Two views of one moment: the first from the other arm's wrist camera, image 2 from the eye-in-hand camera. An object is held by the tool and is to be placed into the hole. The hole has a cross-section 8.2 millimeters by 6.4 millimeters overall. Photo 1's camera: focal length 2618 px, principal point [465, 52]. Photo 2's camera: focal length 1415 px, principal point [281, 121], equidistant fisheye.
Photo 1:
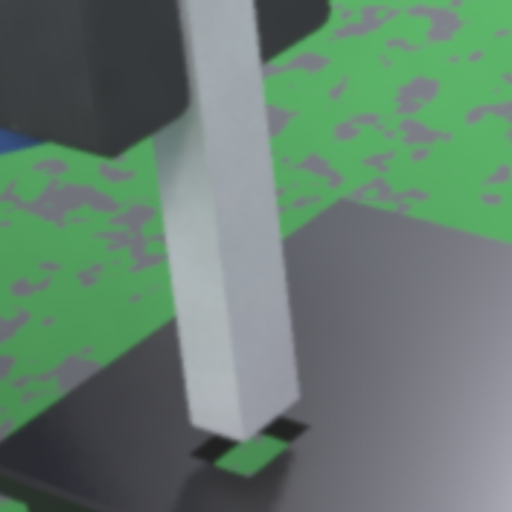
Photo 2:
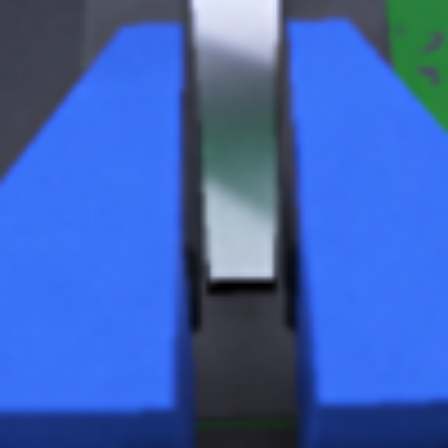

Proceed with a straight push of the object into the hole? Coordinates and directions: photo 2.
Yes. It's lined up and straight, so slide it straight in.
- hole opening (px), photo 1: [250, 440]
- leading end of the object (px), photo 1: [245, 411]
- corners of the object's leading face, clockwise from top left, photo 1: [191, 424], [247, 381], [299, 398], [243, 442]
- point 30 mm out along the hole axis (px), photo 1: [208, 110]
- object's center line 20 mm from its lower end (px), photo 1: [217, 192]
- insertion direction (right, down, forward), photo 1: [0.07, 0.90, 0.42]
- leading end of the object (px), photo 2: [241, 257]
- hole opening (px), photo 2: [241, 270]
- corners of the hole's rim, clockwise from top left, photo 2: [205, 247], [275, 245], [277, 293], [206, 295]
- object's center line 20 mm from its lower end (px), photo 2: [239, 159]
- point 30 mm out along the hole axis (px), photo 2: [237, 118]
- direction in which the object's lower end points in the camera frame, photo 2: [-0.01, 0.59, 0.81]
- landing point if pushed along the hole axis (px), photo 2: [242, 270]
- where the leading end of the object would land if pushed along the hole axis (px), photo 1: [249, 441]
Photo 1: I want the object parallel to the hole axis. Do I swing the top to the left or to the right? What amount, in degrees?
0°
